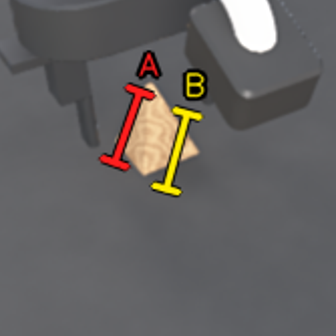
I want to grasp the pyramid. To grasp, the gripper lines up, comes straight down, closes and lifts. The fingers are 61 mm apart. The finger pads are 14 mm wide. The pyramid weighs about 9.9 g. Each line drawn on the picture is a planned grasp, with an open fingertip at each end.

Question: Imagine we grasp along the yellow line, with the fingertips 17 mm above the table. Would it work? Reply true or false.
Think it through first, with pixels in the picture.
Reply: Open fingertips: (166, 188) and (187, 113)
Way in: clear.
The fingers overlap it by 9 mm from their tips.
They only catch its edge, so the first finger pushes it aside.
Answer: false
